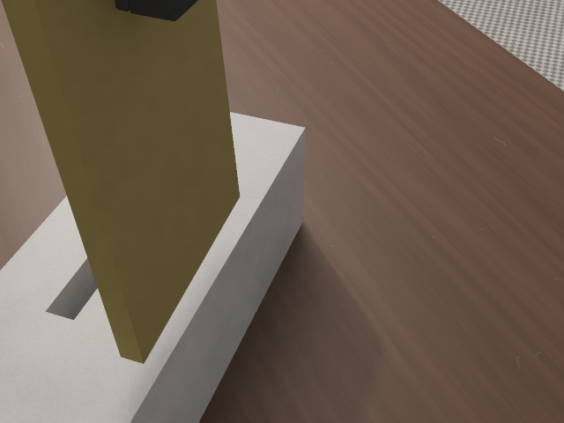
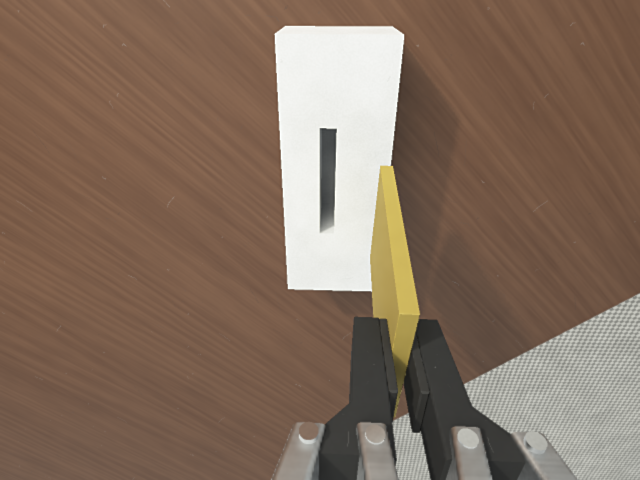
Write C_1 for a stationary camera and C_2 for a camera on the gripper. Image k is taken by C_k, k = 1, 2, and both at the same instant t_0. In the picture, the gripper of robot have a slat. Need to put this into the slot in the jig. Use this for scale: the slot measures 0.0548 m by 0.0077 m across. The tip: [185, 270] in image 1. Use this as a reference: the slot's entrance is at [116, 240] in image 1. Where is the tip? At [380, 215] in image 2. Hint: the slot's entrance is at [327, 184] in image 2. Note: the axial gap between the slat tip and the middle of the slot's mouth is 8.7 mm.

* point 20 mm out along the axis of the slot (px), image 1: [105, 179]
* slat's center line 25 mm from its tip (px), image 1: [169, 192]
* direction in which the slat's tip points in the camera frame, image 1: [0.05, 0.70, 0.71]
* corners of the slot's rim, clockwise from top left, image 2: [319, 128], [336, 128], [334, 233], [319, 233]
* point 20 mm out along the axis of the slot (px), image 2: [326, 204]
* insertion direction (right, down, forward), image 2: [0.04, -0.54, 0.84]
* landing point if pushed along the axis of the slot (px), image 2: [378, 207]
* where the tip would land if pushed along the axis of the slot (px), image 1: [188, 296]
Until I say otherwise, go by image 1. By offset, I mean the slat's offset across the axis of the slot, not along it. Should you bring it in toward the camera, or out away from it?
Out away from it
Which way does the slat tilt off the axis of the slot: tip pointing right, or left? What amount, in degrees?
4° right
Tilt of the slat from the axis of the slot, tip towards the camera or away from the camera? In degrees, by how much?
4° away
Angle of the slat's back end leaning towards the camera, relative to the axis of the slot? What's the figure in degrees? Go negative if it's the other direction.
4
